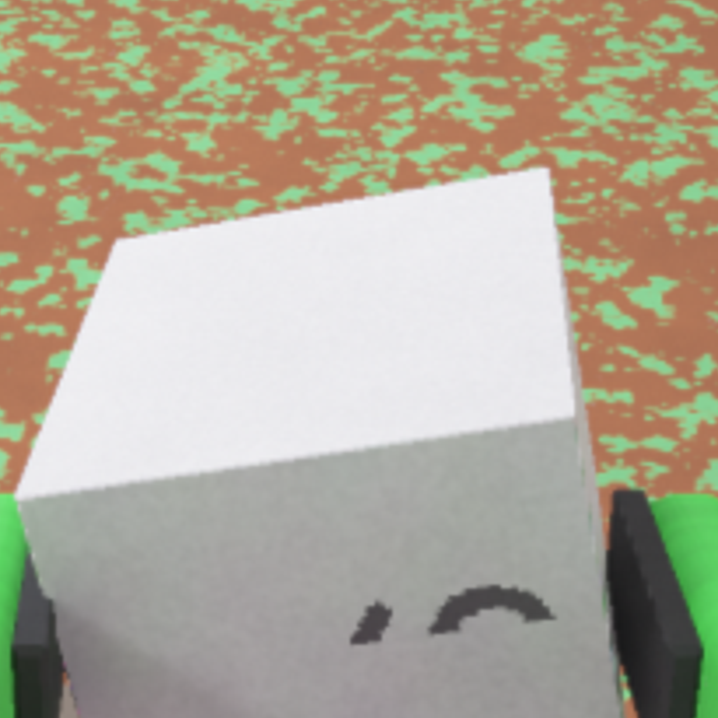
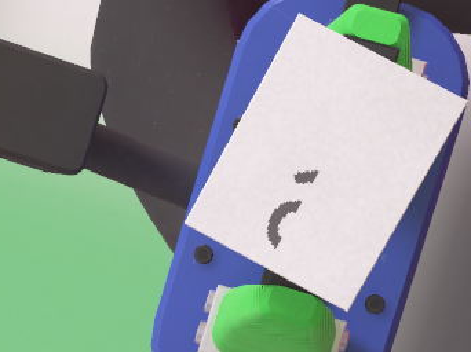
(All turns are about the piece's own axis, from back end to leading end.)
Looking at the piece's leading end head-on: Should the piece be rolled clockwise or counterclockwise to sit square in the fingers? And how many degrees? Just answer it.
12 degrees counterclockwise
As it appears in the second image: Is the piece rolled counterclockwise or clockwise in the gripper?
clockwise
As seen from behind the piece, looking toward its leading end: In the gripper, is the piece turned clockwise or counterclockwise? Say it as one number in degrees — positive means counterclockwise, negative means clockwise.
12
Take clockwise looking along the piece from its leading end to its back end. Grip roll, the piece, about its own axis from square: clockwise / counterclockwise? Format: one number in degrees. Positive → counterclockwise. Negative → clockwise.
-12
